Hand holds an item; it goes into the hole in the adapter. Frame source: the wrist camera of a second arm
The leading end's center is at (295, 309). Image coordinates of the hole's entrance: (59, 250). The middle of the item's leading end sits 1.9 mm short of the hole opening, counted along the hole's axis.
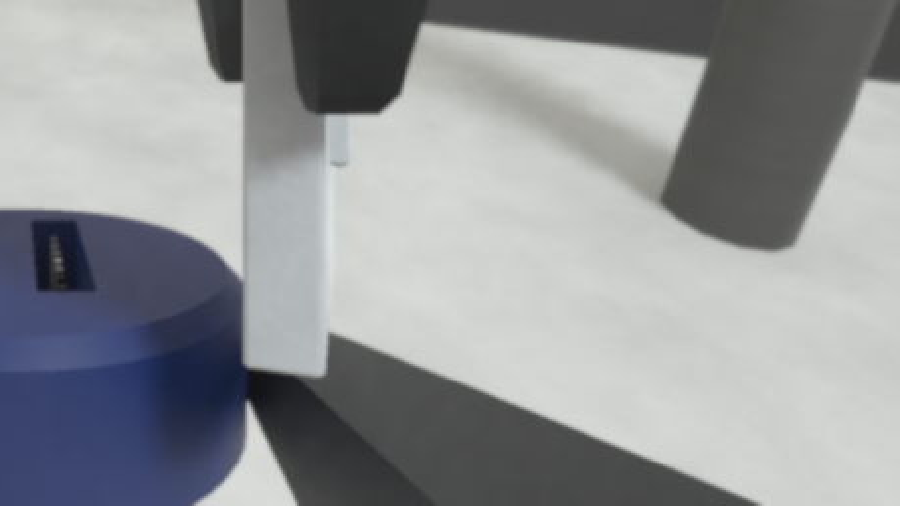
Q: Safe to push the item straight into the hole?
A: Not yet. Roll the item 22.1° anticlockwise, as seen from its rear end. Shift the item 22.4 mm to the left and 20.3 mm away from the viewer. Then guide it straight in.

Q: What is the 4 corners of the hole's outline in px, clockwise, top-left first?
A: (30, 220), (76, 220), (97, 291), (36, 291)

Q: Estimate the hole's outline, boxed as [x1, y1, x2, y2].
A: [30, 220, 97, 291]

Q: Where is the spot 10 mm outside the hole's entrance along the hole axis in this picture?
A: (59, 161)

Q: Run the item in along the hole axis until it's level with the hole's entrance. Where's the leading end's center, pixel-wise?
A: (295, 332)

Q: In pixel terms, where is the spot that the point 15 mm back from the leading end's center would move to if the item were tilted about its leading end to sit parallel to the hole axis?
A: (295, 131)
